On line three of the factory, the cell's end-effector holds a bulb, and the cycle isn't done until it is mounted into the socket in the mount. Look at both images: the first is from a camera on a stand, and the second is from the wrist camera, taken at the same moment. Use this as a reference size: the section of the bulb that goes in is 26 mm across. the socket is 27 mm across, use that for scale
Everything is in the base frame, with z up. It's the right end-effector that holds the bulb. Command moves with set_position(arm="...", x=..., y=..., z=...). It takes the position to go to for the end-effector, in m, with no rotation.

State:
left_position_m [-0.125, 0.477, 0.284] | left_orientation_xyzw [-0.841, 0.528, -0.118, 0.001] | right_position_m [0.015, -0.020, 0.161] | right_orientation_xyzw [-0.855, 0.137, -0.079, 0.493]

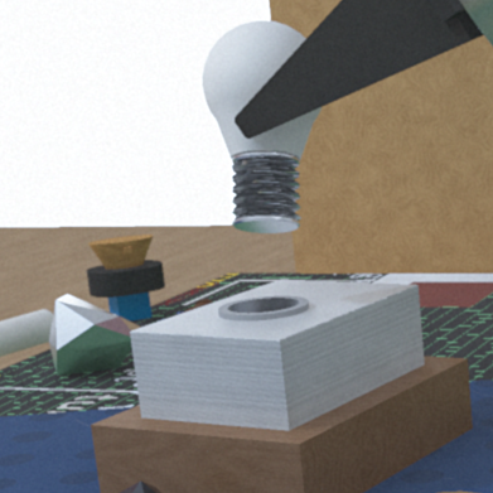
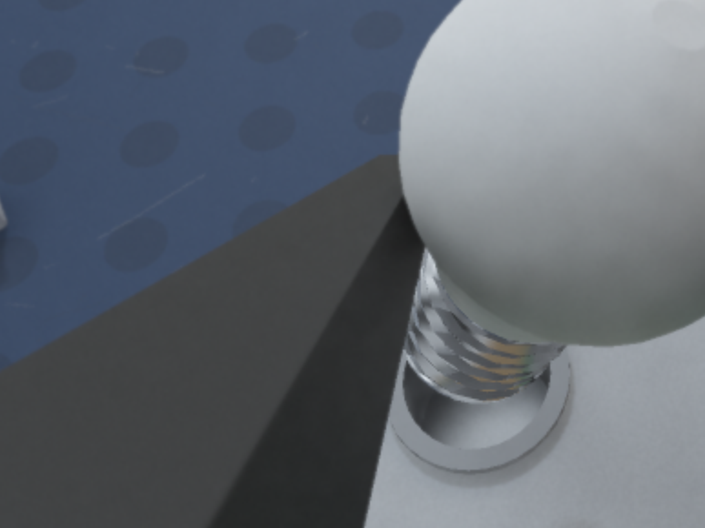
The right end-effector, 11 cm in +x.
set_position(arm="right", x=0.125, y=-0.020, z=0.161)
